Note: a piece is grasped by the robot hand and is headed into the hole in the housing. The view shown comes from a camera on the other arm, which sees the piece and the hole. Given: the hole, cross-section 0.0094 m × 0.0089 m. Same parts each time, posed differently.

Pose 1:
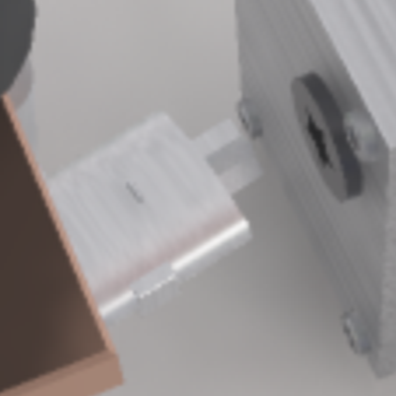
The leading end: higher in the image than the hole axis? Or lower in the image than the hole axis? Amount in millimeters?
2 mm higher

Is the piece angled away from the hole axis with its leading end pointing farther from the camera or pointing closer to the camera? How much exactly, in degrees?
5° farther
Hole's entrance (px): [318, 140]

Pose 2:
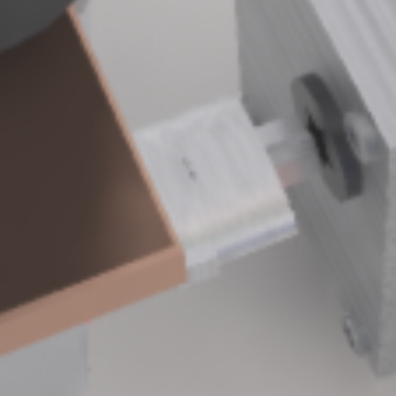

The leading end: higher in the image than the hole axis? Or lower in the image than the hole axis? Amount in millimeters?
0 mm

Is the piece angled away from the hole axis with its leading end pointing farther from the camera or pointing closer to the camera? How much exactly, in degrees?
0°
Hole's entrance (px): [318, 140]

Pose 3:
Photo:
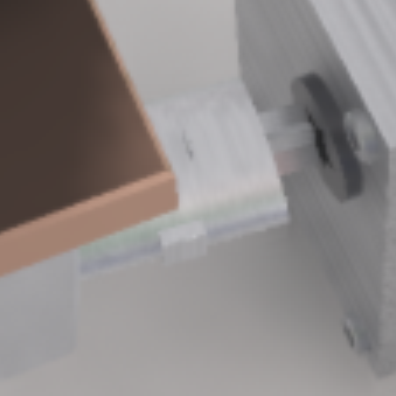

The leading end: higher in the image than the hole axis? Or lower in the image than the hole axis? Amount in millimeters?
1 mm higher

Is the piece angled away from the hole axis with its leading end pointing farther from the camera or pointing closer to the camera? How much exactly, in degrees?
1° closer
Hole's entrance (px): [318, 140]

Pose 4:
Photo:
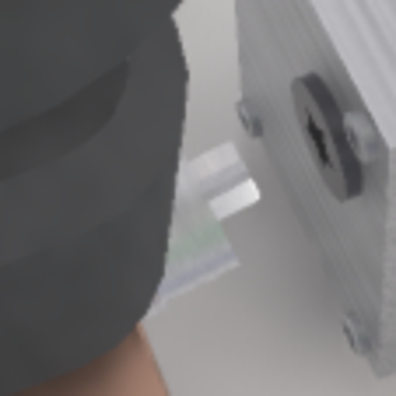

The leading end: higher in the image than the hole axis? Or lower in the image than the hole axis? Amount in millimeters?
0 mm

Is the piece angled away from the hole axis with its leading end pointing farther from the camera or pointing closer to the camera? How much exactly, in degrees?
6° closer
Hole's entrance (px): [318, 140]

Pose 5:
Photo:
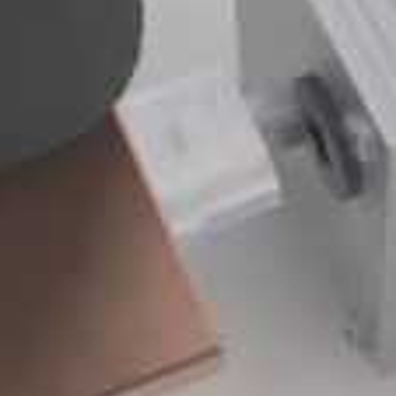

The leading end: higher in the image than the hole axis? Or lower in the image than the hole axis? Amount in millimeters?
4 mm higher

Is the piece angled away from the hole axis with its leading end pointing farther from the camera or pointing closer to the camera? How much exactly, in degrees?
0°
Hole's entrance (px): [318, 140]

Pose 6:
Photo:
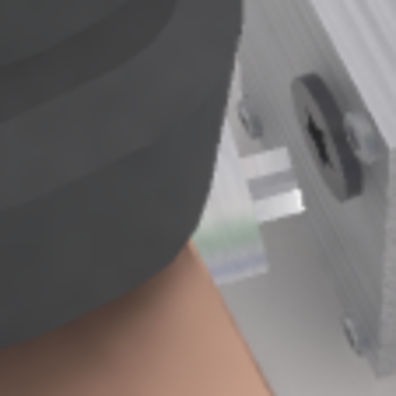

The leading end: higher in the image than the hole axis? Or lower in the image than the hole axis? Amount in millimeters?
3 mm lower

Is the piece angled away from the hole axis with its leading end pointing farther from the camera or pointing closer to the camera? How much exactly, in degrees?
4° closer
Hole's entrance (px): [318, 140]

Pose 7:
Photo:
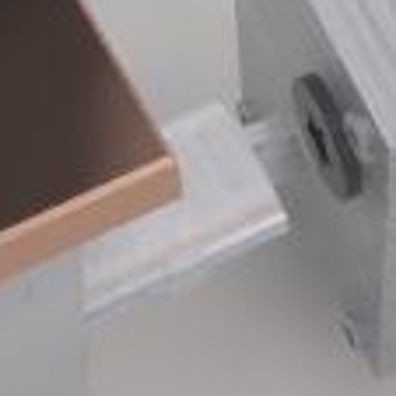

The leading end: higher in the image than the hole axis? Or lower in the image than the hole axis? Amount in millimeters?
1 mm higher

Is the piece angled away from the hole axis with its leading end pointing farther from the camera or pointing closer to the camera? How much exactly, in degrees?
2° farther
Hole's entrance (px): [318, 140]
